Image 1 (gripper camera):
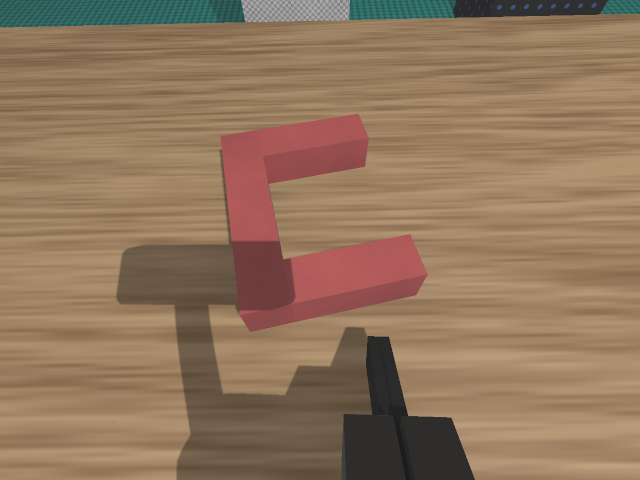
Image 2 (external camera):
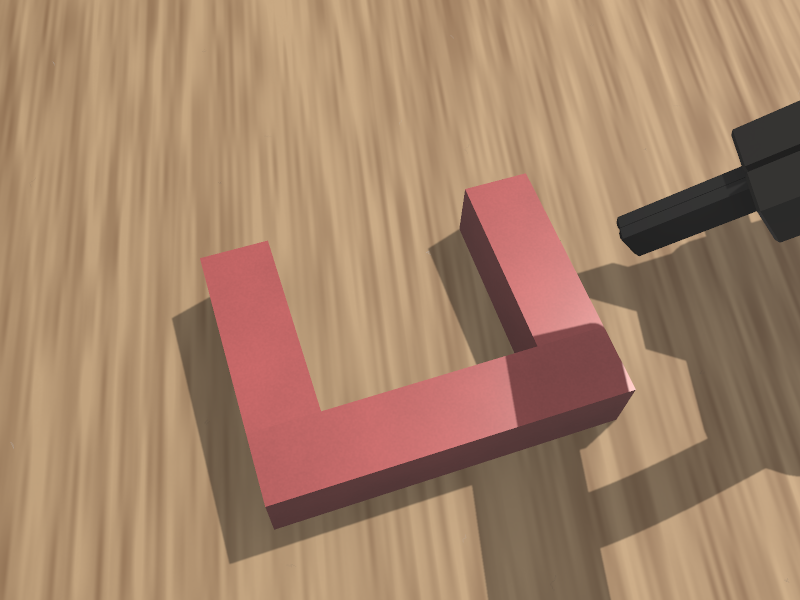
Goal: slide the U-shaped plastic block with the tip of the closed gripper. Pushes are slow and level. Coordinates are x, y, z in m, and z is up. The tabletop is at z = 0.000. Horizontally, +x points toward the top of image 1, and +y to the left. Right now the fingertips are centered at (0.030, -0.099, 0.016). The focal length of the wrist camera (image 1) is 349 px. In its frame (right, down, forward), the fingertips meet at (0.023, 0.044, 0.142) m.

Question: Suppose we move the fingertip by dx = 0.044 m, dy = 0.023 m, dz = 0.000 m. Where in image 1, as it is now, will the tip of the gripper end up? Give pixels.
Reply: (321, 254)

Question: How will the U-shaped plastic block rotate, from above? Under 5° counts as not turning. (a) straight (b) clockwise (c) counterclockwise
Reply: a
